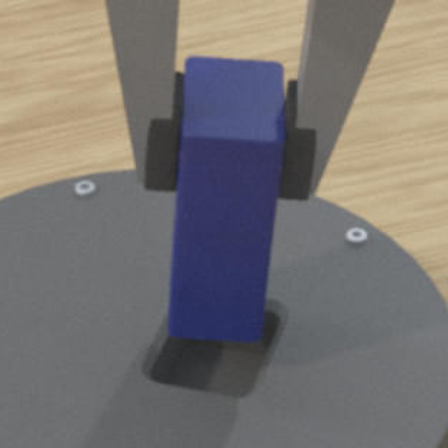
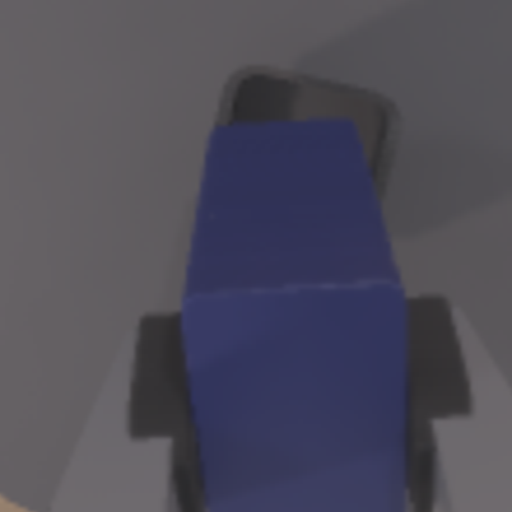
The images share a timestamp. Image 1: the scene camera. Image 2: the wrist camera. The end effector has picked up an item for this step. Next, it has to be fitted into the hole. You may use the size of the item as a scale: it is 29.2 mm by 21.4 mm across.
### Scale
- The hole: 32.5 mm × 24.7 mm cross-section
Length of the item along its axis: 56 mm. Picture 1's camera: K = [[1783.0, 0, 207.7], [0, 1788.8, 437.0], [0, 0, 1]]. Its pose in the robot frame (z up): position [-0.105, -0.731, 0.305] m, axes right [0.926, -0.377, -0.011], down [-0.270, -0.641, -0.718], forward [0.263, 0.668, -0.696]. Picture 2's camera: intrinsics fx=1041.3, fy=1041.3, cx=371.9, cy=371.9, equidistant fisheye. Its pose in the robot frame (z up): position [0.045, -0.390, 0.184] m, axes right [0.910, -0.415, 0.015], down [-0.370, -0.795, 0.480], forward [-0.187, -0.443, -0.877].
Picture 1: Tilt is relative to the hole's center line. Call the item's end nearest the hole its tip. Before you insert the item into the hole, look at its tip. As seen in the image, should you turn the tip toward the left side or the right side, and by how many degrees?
The right side, 5 degrees

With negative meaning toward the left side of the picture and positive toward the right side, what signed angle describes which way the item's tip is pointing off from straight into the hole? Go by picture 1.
-5°

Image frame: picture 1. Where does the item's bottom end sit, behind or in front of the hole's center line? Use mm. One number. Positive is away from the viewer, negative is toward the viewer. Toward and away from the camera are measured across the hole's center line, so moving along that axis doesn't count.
-0.1

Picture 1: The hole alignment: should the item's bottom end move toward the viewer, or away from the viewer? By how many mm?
away, 0.1 mm

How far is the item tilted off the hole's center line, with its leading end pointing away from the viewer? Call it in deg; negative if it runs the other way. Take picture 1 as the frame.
2

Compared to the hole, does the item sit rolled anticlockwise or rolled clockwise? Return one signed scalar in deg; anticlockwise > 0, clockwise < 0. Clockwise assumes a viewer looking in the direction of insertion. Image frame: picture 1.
16

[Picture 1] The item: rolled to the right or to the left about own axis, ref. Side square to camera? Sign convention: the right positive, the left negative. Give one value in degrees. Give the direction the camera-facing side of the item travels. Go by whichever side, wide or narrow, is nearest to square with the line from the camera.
3
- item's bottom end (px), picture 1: (215, 297)
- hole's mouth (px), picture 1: (216, 340)
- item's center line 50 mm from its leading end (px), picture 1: (231, 120)
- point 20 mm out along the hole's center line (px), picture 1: (215, 274)
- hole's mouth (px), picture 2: (293, 186)
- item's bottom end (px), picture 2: (287, 215)
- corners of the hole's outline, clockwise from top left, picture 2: (239, 72), (395, 109), (344, 293), (198, 261)
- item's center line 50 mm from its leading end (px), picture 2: (298, 389)
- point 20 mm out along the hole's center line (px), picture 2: (285, 231)
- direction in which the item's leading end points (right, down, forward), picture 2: [-0.10, -0.50, 0.86]
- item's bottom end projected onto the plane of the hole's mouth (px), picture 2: (292, 187)
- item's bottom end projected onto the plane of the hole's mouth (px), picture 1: (215, 340)

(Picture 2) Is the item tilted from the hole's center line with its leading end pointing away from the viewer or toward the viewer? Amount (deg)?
0°
